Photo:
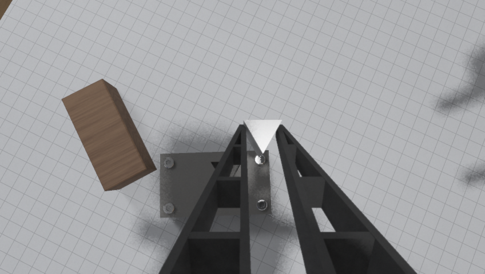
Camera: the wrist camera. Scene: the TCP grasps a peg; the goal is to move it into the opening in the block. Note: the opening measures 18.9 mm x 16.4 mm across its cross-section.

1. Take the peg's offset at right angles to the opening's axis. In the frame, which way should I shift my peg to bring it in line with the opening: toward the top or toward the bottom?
bottom
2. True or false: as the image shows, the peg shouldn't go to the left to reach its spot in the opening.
False
